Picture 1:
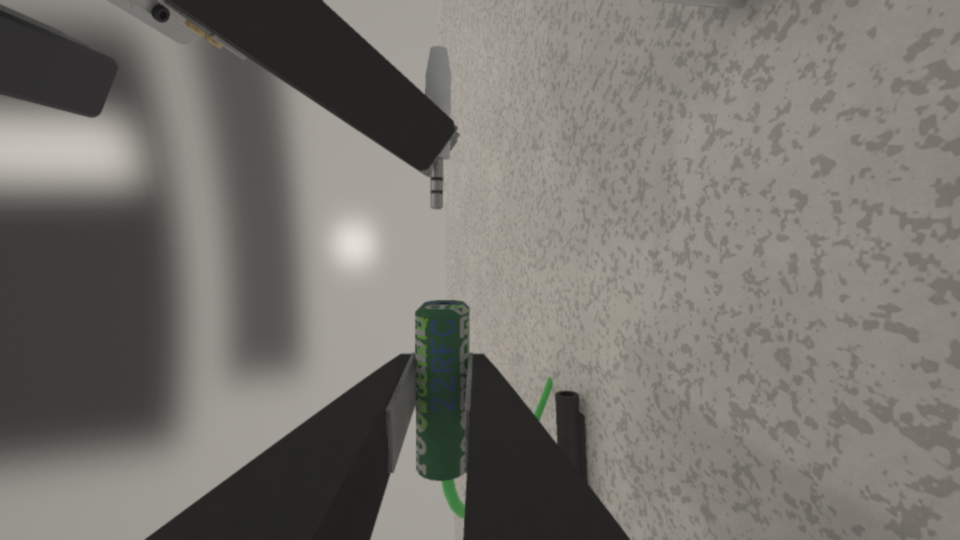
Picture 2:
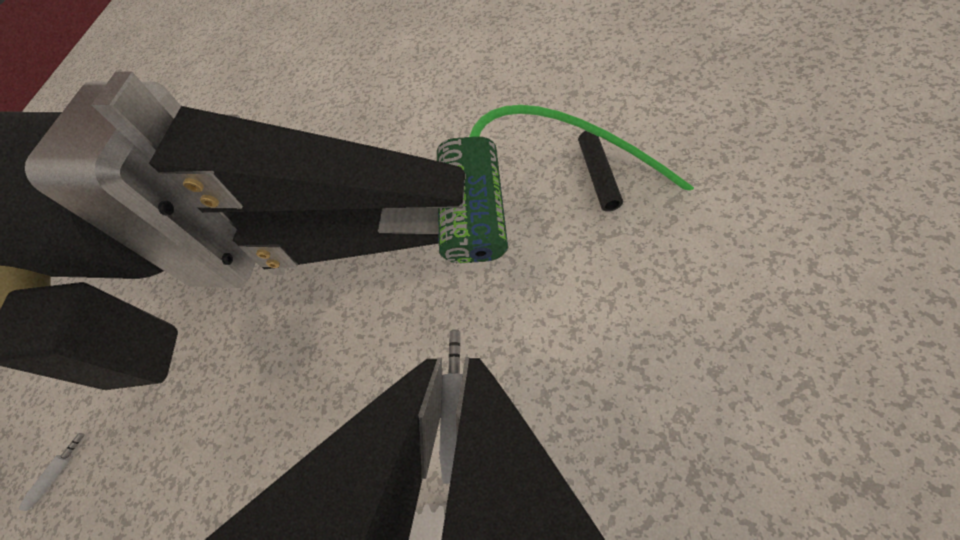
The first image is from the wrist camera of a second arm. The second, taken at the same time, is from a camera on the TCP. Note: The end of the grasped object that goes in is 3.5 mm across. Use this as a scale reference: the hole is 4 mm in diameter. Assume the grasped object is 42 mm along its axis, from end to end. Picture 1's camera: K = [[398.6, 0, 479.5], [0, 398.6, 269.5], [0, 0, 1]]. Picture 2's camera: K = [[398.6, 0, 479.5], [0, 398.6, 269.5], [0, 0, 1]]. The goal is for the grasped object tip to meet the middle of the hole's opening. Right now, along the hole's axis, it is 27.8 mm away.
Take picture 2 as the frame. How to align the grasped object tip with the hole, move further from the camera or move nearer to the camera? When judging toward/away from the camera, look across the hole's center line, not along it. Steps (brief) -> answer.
Picture 2: leading end at [455, 330], hole at [480, 253]
Picture 1: leading end at [436, 209], hole at [444, 303]
Let g be the gap along the axis, d the offset away from picture 2's camera, and s the offset to the right in picture 2
s ≈ -10.0 mm
In picture 2 it looks 23.4 mm out along the axis: 0.86 g + 0.5 d + 0.02 s = 23.4
In picture 1 it looks -2.1 mm across the axis (right is positive): 0.99 d + 0.12 s = -2.1
Solving: g = 28.0 mm, d = -0.9 mm
Answer: further
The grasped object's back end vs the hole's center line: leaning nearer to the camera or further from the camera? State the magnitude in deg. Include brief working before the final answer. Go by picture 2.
If it were straight, the grasped object would be seen about 71° from end-on
It's seen about 72° from end-on
Its back end leans 72 - 71 = 1° further from the camera, so its leading end points nearer to the camera
Answer: 1° further
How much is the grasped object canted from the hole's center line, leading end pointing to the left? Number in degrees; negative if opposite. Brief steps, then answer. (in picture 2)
Leading end at [455, 330]
30 mm back along its center line: [452, 433]
If it were straight, that would be at [459, 433]
The difference has a component of 7.1 px to the left
At about 3.59 px/mm, that's 7.1 / 3.59 = 2.0 mm
Its back end leans asin(2.0 / 30) = 4° that way, so its leading end points to the right
Answer: -4
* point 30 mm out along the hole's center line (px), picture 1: [444, 205]
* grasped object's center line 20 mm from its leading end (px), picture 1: [437, 135]
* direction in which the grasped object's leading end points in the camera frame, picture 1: [-0.03, 0.99, 0.12]
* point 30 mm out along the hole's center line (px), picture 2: [487, 336]
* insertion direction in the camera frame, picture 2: [-0.07, -0.88, 0.47]
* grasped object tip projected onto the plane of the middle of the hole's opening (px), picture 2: [451, 253]
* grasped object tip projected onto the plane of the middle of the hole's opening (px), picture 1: [437, 308]
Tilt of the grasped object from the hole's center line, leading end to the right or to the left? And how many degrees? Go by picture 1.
1° left
